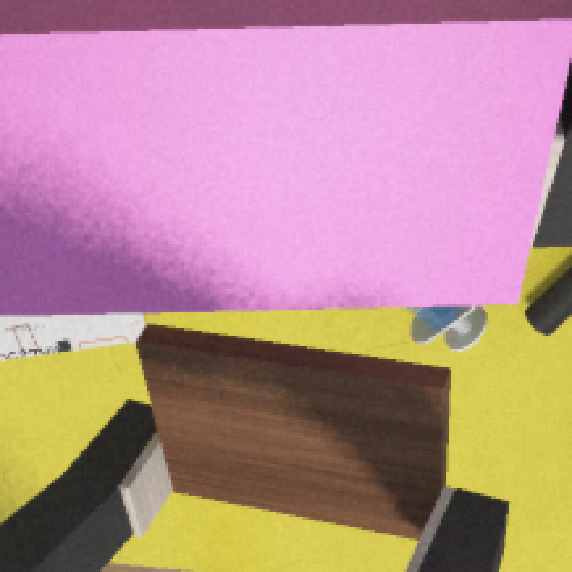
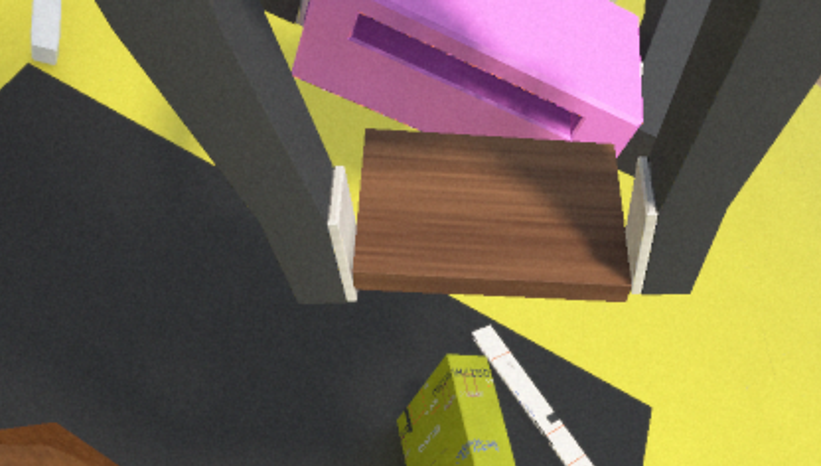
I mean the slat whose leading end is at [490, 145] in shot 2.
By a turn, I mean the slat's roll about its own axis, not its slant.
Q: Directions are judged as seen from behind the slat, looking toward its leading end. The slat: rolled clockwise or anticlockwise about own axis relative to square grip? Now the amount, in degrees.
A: 6.4 degrees clockwise
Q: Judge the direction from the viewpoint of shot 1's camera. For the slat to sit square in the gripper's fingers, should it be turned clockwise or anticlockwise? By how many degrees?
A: 6.4 degrees clockwise
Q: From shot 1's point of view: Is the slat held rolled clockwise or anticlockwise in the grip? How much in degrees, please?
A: 6.4 degrees anticlockwise
